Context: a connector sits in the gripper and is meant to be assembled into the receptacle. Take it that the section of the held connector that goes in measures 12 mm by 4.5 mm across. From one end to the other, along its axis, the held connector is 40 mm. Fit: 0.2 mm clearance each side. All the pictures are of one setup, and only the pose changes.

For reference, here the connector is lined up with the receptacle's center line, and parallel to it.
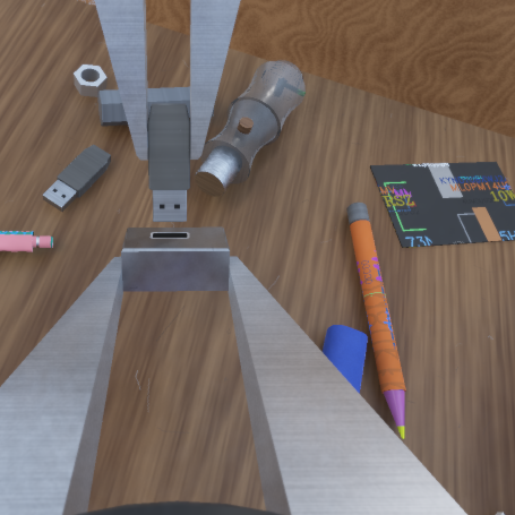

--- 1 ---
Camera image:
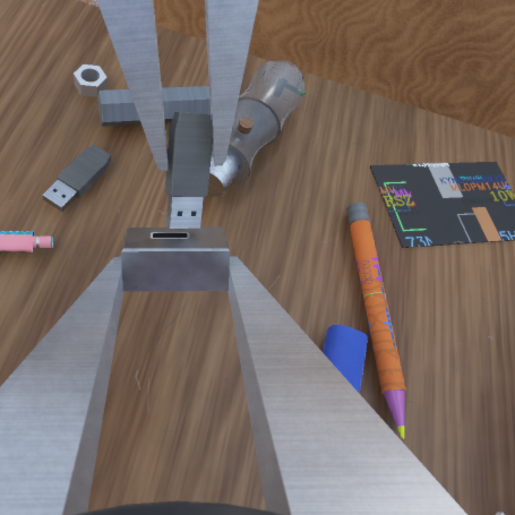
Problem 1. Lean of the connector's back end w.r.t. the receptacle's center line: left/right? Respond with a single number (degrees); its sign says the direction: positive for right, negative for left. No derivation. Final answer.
+5

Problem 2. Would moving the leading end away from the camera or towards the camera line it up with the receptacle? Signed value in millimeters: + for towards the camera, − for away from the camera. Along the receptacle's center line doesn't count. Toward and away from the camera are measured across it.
+0.2

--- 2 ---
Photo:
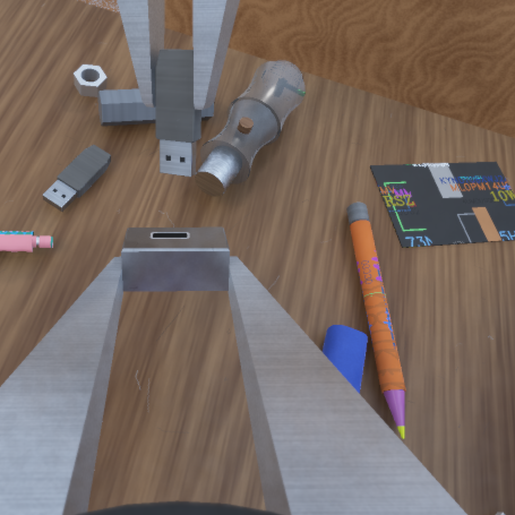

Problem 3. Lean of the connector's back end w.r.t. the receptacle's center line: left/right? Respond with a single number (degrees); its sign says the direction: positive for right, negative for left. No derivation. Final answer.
+1

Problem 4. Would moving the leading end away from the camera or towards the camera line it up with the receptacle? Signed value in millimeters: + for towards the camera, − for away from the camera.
+1.2

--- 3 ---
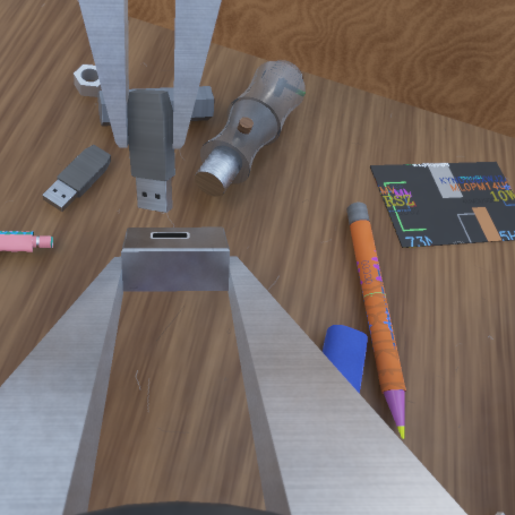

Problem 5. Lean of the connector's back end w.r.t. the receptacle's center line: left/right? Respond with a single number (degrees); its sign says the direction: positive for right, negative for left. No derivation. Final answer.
-2

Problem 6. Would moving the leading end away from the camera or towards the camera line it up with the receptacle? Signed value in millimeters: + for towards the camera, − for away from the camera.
-0.5

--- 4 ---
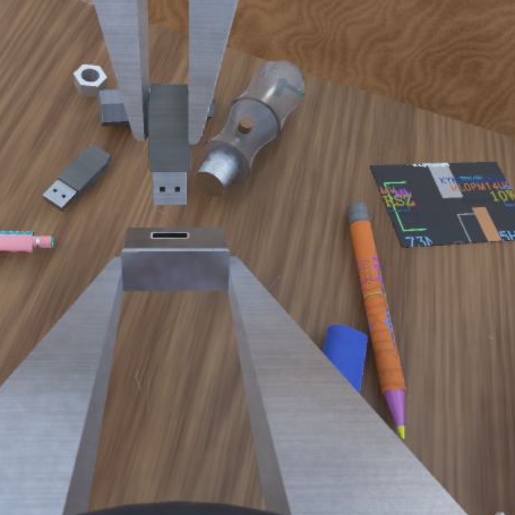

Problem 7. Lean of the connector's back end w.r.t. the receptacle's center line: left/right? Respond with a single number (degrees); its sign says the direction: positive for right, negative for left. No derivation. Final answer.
0

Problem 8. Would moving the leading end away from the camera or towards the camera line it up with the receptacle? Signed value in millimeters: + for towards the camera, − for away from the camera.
+0.1

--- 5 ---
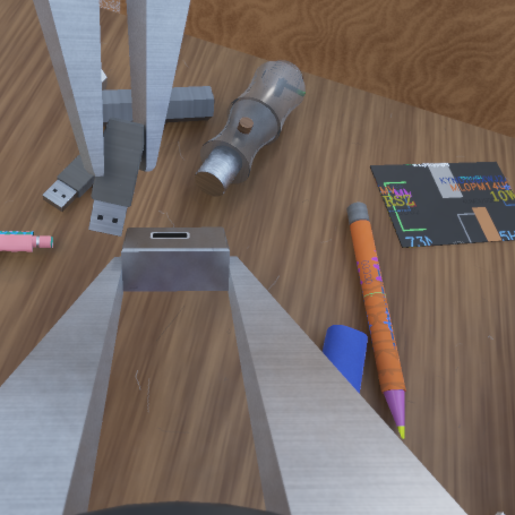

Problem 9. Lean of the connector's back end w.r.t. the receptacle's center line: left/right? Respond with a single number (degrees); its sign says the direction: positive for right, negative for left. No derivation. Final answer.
+14

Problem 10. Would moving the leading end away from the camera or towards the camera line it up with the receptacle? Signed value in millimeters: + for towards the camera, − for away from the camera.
+2.3

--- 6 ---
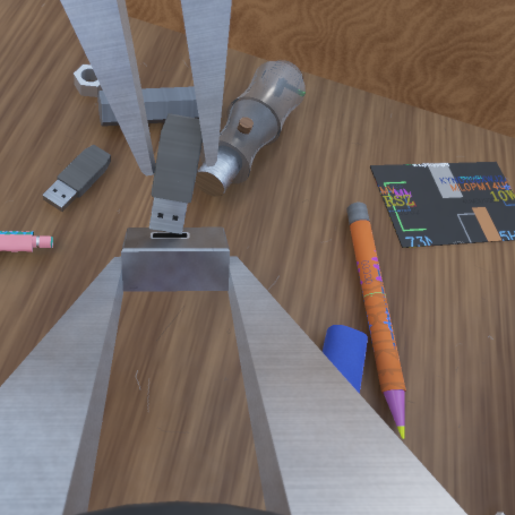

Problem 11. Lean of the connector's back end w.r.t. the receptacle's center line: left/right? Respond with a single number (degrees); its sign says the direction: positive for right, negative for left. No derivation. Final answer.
+10

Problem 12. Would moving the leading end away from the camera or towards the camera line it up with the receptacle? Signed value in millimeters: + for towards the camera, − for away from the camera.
-1.1

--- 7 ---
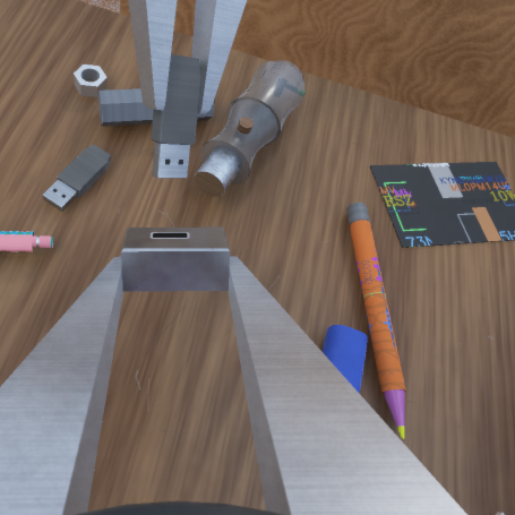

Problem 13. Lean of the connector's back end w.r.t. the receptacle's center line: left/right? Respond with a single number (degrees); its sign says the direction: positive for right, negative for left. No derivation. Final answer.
+6

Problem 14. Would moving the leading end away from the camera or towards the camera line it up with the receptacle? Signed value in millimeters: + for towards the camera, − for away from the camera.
+2.7
